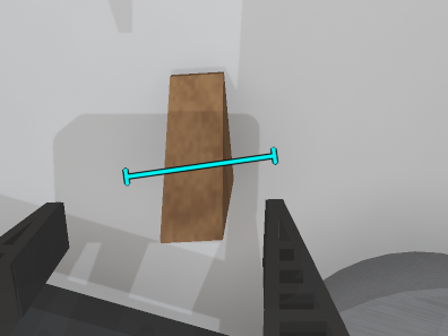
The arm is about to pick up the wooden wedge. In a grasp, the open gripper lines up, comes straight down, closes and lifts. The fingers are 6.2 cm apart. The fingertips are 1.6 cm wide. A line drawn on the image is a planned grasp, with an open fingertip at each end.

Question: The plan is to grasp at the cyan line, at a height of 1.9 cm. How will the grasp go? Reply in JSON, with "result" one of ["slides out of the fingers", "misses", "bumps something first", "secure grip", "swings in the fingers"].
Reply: {"result": "secure grip"}
